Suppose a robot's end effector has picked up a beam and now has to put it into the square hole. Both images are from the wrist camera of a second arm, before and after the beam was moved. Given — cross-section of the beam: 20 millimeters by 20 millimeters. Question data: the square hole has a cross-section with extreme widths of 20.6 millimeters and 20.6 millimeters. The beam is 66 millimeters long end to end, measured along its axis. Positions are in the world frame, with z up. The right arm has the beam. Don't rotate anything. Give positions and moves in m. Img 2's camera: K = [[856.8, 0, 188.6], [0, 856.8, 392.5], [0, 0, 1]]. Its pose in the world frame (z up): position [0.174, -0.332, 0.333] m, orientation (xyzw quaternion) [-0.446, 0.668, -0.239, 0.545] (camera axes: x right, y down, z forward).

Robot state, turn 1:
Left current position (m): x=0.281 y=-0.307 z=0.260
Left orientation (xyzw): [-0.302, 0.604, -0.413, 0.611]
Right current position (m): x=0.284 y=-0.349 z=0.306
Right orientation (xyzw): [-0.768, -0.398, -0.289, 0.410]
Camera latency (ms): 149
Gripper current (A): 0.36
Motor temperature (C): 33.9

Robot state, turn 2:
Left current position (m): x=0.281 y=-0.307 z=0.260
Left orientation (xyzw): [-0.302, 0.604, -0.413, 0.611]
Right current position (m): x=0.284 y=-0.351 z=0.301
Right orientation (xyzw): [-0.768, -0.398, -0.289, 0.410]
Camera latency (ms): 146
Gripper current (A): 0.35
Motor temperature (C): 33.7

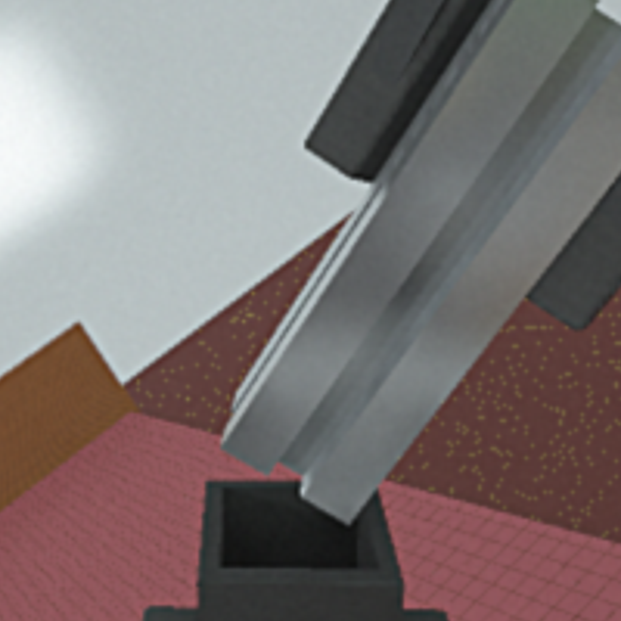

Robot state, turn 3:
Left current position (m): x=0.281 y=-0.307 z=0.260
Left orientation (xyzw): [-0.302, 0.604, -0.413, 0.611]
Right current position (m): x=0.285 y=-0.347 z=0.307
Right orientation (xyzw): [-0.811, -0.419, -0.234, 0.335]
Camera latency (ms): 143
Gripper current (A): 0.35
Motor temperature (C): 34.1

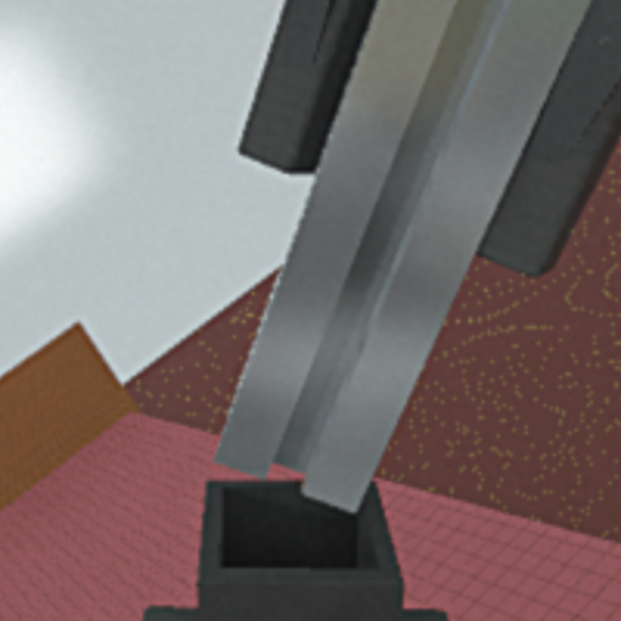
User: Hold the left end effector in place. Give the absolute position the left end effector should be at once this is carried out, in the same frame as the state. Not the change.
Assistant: x=0.281 y=-0.307 z=0.260
